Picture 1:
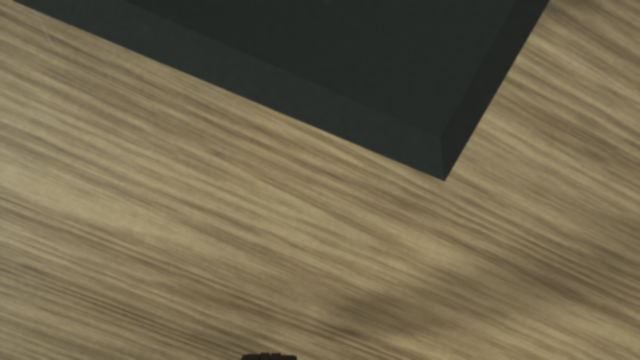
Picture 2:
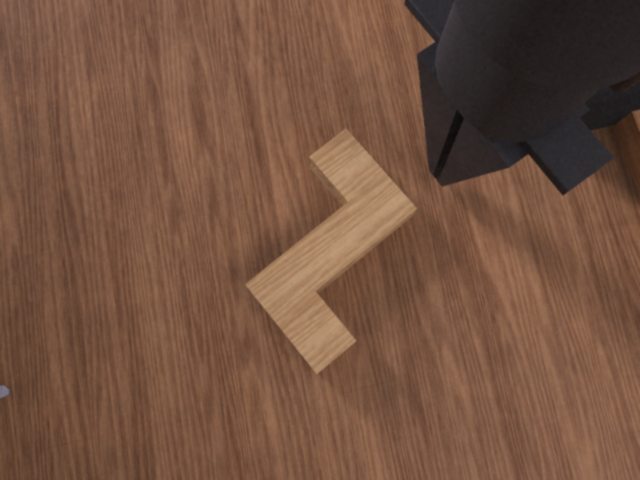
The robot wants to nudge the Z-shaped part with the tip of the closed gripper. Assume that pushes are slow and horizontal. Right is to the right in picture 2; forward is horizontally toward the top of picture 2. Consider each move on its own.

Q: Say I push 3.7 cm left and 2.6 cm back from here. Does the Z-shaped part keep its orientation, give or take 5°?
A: Yes

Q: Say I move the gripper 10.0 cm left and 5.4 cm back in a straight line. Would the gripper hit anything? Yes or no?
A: Yes

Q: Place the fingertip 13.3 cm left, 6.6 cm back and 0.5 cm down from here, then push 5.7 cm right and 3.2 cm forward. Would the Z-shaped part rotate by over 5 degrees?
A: No

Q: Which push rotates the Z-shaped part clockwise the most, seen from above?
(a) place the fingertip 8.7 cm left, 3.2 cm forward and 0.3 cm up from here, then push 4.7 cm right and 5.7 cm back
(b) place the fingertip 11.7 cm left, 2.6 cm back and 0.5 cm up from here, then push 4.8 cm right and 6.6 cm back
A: (a)

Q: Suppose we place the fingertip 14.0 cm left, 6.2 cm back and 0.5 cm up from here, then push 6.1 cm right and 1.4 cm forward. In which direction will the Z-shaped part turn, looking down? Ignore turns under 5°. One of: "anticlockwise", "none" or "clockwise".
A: anticlockwise

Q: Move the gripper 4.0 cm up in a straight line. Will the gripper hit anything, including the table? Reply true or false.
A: false

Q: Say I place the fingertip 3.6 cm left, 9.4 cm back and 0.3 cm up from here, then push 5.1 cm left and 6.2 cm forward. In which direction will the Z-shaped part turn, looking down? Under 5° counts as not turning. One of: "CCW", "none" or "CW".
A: CW

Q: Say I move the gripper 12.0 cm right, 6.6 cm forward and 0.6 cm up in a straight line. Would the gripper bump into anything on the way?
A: Yes.

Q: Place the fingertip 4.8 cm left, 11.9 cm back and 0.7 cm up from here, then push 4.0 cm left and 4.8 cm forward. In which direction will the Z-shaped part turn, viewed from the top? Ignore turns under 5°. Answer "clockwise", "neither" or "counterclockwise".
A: clockwise

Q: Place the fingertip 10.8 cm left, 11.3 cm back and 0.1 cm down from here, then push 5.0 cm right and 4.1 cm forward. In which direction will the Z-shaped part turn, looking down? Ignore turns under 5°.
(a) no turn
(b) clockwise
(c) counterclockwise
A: c

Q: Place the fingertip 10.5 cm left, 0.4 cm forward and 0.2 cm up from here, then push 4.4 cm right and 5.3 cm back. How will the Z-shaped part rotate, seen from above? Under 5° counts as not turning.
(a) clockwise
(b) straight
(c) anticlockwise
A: b

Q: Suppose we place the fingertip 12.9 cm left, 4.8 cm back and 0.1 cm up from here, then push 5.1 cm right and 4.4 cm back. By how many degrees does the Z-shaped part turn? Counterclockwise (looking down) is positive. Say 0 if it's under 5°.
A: 36

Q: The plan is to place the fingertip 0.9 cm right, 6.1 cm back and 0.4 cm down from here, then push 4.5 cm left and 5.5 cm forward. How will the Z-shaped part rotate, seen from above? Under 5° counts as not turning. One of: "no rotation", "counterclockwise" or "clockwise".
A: counterclockwise
